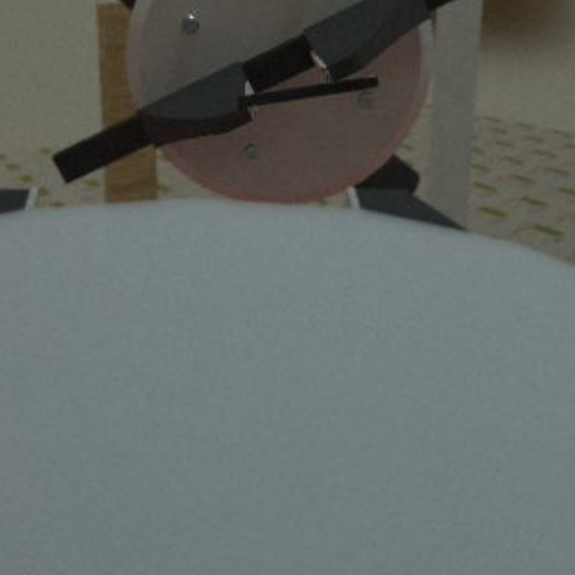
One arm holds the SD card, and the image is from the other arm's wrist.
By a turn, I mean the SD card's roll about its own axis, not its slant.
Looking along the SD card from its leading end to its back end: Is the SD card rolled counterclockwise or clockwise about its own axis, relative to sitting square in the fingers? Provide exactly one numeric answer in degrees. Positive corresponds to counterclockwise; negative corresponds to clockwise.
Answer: -16.7
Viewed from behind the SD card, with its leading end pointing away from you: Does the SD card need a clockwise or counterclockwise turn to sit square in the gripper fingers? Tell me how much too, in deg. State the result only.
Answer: clockwise, 16.7 deg
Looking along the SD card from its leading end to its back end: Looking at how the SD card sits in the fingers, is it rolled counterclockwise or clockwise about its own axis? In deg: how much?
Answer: clockwise, 16.7 deg
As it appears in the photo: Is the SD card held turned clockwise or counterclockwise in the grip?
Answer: clockwise
